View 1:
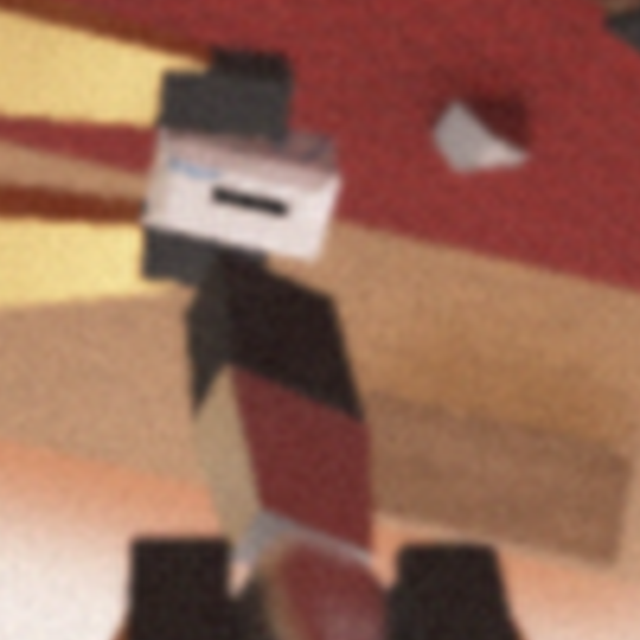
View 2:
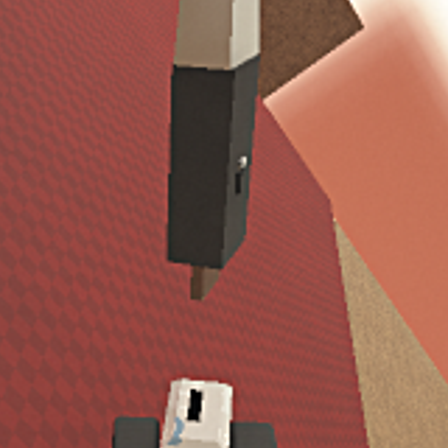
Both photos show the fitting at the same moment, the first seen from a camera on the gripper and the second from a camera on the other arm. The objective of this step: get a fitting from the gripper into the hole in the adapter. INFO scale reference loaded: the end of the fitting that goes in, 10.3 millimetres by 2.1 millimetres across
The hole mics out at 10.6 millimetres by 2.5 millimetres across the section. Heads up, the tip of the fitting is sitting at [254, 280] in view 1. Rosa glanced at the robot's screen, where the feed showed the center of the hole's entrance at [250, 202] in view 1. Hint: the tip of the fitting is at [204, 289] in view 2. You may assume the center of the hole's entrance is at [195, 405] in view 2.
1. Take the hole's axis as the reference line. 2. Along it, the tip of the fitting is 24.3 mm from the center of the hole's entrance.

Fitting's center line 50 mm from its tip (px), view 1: [290, 492]
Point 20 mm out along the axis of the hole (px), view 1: [253, 265]
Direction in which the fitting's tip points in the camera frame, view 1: [-0.04, -0.48, 0.87]
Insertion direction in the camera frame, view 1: [0.01, -0.50, 0.87]
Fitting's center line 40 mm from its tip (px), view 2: [219, 37]
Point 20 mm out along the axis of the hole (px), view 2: [203, 311]
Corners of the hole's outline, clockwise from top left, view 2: [190, 389], [203, 390], [199, 422], [186, 421]
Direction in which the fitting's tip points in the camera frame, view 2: [-0.03, 0.86, 0.52]
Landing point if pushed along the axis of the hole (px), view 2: [194, 405]
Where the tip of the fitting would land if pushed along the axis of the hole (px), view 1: [251, 201]

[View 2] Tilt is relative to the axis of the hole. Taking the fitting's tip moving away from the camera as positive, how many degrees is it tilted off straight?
-3°

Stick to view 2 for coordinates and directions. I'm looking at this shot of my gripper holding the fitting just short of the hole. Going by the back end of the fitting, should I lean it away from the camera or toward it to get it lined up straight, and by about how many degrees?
Toward the camera, 3°

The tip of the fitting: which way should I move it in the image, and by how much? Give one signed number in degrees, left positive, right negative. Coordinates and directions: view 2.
2°

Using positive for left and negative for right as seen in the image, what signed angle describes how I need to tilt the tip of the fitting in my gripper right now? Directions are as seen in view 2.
2°

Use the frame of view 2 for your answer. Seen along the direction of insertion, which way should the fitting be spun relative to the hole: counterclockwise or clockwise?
It should be spun counterclockwise.
